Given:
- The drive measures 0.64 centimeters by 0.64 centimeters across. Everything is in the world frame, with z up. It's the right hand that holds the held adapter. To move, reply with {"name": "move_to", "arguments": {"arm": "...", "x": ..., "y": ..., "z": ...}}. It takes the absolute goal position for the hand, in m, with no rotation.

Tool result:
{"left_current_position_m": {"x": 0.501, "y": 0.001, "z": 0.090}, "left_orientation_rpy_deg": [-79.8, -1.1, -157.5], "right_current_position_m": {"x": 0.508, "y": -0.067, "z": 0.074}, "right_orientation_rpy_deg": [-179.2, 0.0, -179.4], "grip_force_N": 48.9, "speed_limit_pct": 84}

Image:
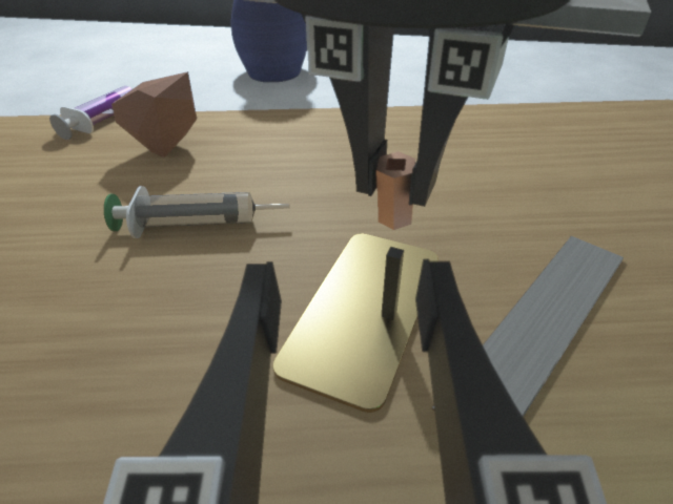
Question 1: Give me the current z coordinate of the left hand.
0.090
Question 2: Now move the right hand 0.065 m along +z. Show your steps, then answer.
Now at {"x": 0.508, "y": -0.067, "z": 0.074}
Move by {"x": 0.000, "y": 0.000, "z": 0.065}
x: 0.508 + 0.000 = 0.508
y: -0.067 + 0.000 = -0.067
z: 0.074 + 0.065 = 0.139
Answer: {"name": "move_to", "arguments": {"arm": "right", "x": 0.508, "y": -0.067, "z": 0.139}}
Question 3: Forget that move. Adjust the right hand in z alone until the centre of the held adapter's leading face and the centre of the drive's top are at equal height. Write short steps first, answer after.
Now at {"x": 0.508, "y": -0.067, "z": 0.074}
Move by {"x": 0.000, "y": 0.000, "z": -0.018}
x: 0.508 + 0.000 = 0.508
y: -0.067 + 0.000 = -0.067
z: 0.074 - 0.018 = 0.056
Answer: {"name": "move_to", "arguments": {"arm": "right", "x": 0.508, "y": -0.067, "z": 0.056}}
